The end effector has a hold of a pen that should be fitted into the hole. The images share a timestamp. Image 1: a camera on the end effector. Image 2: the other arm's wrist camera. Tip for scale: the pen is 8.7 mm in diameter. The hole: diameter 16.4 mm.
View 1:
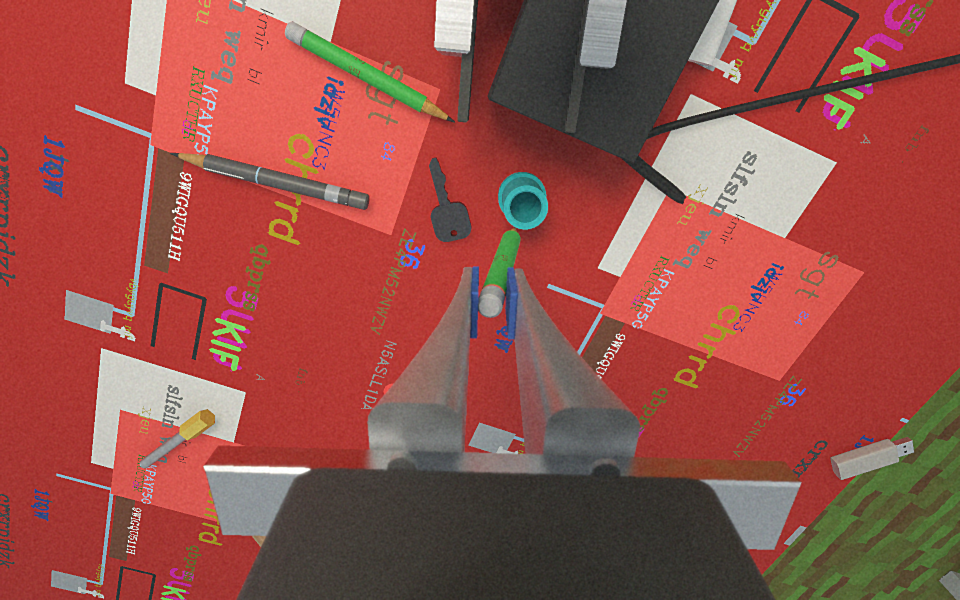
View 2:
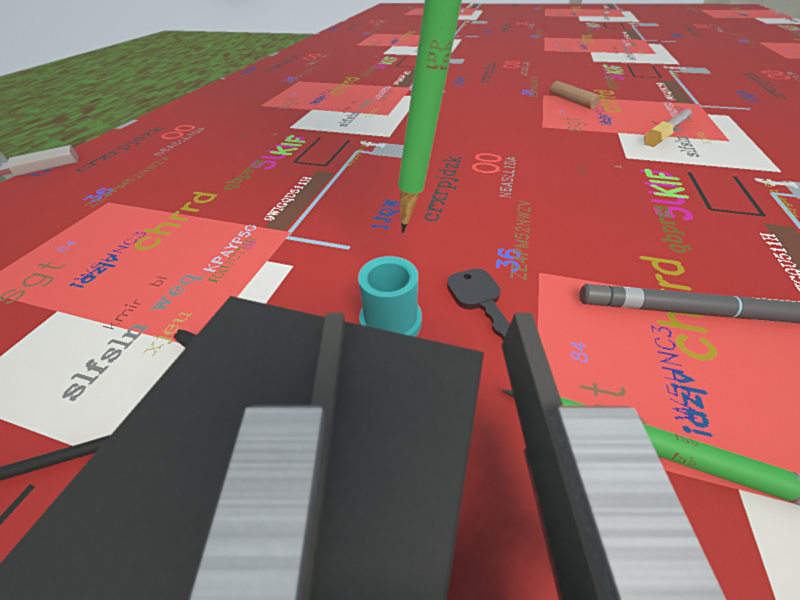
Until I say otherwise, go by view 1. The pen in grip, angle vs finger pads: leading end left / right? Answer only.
right

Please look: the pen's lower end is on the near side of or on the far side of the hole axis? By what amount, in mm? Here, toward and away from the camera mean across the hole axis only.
far side, 4.3 mm

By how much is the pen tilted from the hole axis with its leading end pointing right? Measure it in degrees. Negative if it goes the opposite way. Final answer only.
+9

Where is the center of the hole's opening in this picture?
(525, 207)

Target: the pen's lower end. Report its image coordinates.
(514, 228)

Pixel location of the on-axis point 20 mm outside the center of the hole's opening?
(529, 217)

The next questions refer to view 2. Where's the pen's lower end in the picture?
(402, 232)

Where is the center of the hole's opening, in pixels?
(388, 275)

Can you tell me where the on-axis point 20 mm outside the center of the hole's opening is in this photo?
(385, 232)

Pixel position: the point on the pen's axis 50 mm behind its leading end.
(429, 77)

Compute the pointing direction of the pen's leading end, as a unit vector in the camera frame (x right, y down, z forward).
[-0.13, 0.69, 0.71]

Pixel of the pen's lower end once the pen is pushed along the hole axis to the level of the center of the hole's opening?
(403, 263)

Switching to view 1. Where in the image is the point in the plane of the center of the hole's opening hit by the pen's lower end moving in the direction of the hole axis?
(512, 220)

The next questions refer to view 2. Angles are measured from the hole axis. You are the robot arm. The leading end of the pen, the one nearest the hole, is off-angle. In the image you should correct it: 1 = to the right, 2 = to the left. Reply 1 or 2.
1

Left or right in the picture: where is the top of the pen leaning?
Right
